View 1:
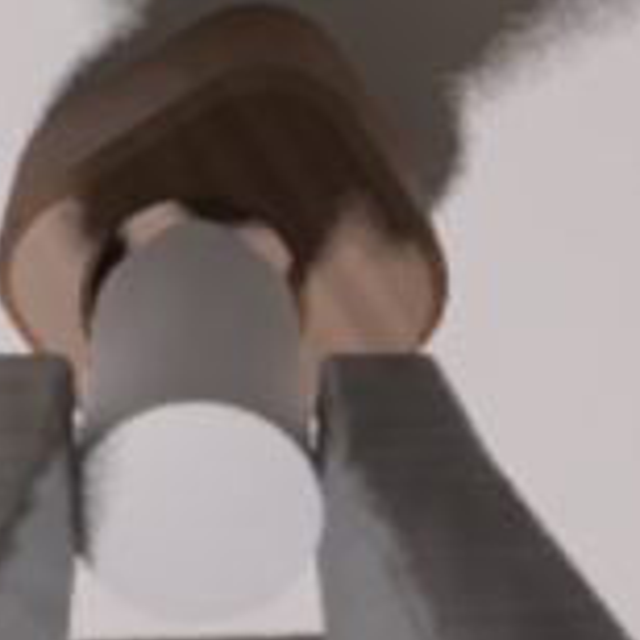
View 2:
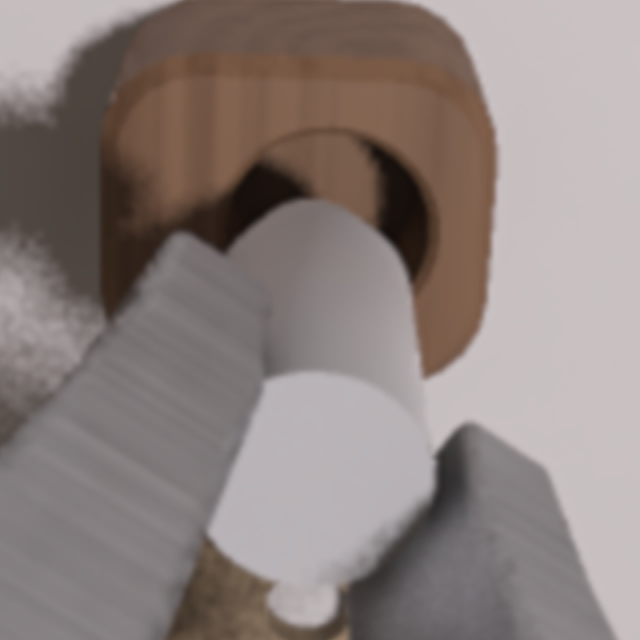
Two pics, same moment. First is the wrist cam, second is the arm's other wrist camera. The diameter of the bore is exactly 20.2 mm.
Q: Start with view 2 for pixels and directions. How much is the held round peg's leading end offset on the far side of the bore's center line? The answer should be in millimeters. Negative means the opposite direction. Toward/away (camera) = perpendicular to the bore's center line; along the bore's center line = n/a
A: 2.0
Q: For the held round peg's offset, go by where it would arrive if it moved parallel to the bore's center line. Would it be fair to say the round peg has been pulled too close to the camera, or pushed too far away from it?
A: pushed
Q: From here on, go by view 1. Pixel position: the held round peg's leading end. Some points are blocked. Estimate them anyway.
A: (195, 283)
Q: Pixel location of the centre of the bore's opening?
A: (194, 302)
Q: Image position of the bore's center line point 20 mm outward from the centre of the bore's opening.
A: (194, 391)
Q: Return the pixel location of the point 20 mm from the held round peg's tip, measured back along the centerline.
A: (195, 371)
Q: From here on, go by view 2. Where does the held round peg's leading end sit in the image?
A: (311, 259)
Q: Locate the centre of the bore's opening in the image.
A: (327, 234)
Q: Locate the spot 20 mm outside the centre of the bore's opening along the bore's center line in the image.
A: (330, 314)
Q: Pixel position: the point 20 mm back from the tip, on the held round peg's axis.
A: (311, 343)
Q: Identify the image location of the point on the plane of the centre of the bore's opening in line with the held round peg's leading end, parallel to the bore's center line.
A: (311, 253)
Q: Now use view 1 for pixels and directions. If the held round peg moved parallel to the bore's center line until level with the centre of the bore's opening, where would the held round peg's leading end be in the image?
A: (195, 277)
